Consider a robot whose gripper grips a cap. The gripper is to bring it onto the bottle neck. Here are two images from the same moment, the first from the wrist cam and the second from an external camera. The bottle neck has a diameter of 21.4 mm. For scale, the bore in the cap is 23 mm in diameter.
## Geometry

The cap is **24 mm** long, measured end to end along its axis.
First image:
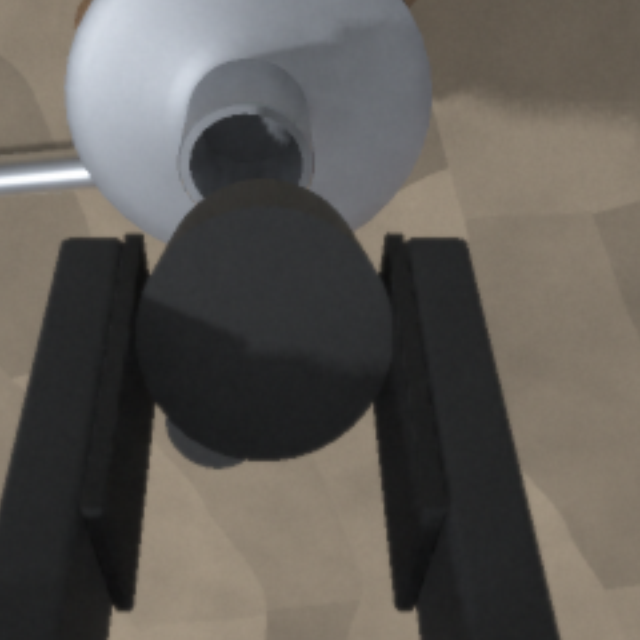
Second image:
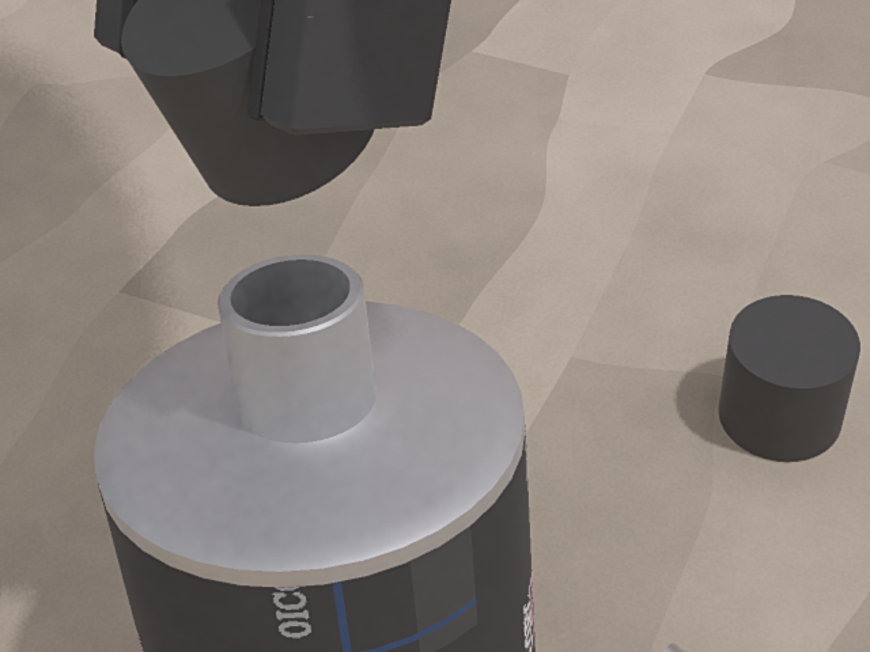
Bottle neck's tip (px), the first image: [246, 165]
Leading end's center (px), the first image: [263, 278]
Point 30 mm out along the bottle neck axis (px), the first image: [241, 277]
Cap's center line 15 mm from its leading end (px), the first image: [264, 310]
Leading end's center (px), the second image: [290, 137]
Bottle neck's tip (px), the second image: [290, 291]
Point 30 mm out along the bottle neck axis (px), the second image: [262, 105]
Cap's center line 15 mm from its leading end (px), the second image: [245, 57]
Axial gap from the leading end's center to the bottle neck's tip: 22.1 mm
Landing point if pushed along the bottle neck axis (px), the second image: [308, 269]
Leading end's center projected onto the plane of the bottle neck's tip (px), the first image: [263, 198]
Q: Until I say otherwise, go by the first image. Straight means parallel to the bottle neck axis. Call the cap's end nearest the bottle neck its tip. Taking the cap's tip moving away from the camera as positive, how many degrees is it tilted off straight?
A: 21°
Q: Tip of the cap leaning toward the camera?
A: No
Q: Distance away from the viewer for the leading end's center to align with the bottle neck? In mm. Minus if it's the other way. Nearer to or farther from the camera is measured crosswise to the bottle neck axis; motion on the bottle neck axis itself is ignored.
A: -5.6
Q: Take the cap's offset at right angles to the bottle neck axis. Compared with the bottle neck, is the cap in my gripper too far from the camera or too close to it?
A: It's too far from the camera.
